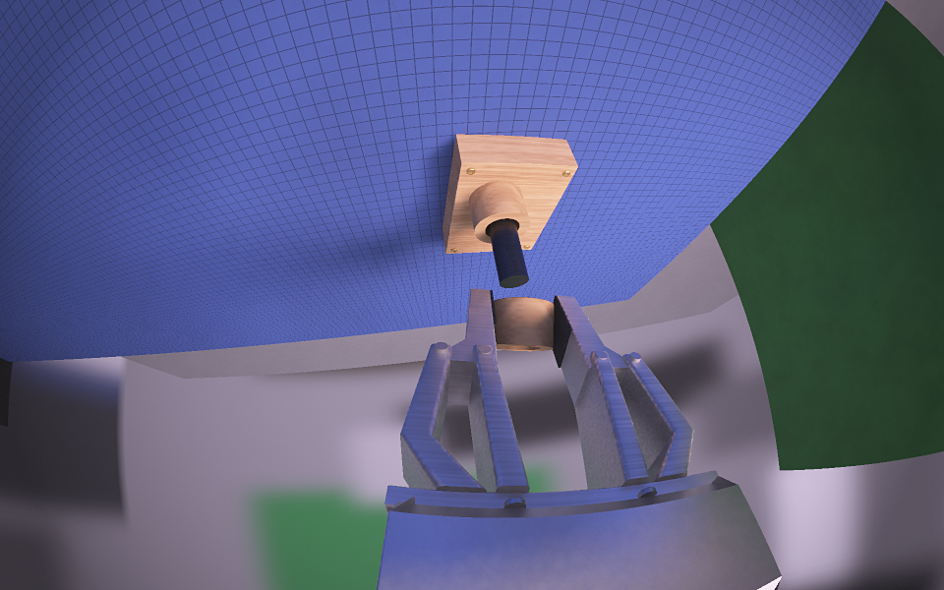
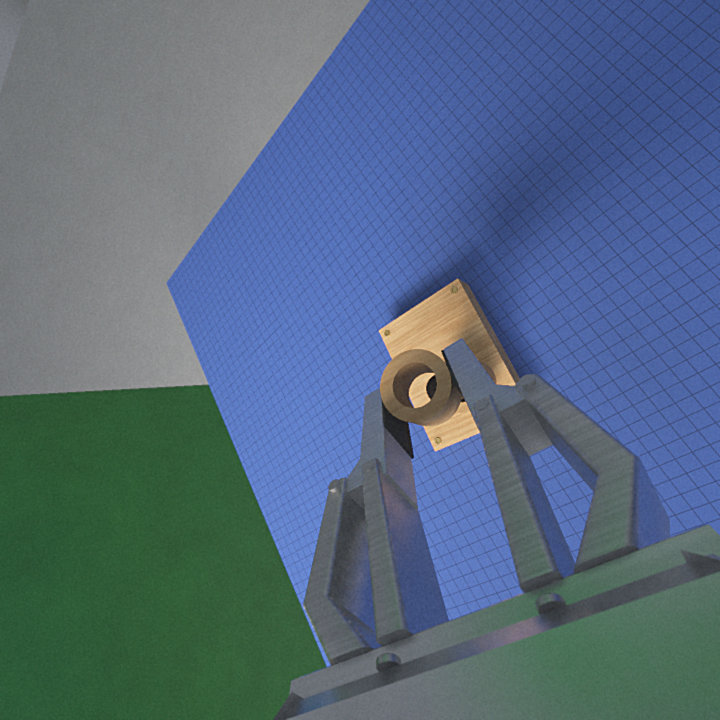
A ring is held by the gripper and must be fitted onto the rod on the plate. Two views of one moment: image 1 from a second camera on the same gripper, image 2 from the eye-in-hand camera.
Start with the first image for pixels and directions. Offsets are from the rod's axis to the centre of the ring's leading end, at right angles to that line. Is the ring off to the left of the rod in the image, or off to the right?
It's off to the right.

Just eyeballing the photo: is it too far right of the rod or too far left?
It's too far right.

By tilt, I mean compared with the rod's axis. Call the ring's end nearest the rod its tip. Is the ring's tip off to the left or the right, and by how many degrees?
The right, 13°

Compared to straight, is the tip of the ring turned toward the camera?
Yes
